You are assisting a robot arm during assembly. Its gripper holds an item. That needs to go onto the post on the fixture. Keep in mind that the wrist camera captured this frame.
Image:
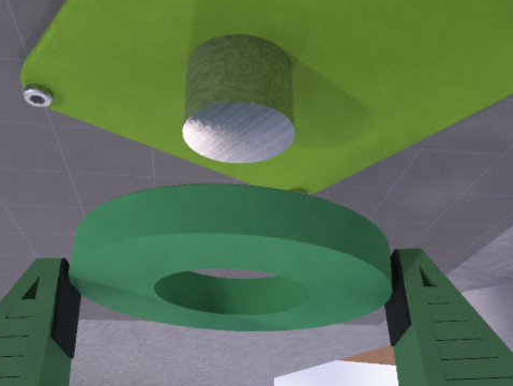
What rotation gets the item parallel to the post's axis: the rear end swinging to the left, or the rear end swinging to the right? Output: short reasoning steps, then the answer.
Leading end at [234, 254]
10 mm back along its center line: [231, 303]
If it were straight, that would be at [234, 303]
The difference has a component of 2.5 px to the left
At about 5.22 px/mm, that's 2.5 / 5.22 = 0.5 mm
Its rear end leans asin(0.5 / 10) = 3° that way, so its leading end points to the right
Final answer: right

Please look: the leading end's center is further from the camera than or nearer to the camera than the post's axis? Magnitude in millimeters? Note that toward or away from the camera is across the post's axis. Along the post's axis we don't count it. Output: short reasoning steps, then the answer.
Leading end at [234, 254], post at [239, 135]
Gap along the axis ≈ 25.5 mm
Pushed straight on, it lands at [235, 144]
Its miss has a component of 9.6 px further from the camera
Scale that way ≈ 2.51 px/mm
Offset = 9.6 / 2.51 = 3.8 mm
Final answer: 3.8 mm further
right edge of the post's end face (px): [294, 136]
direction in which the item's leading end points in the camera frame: [0.03, -0.91, 0.41]
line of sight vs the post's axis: 57°
